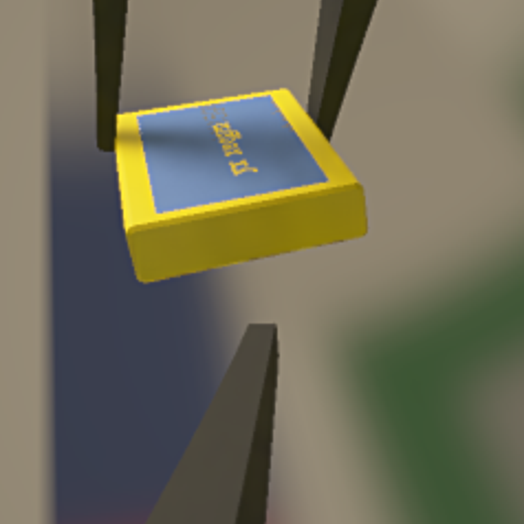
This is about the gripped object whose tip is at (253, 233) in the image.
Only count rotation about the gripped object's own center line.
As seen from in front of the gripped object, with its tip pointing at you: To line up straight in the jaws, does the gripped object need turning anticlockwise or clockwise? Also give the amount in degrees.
17° clockwise

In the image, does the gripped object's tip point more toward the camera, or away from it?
Toward

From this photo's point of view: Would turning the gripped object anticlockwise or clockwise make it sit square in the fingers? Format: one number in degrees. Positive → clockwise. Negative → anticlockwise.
17

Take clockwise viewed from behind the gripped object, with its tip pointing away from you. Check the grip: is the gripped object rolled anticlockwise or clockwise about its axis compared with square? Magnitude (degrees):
17° clockwise
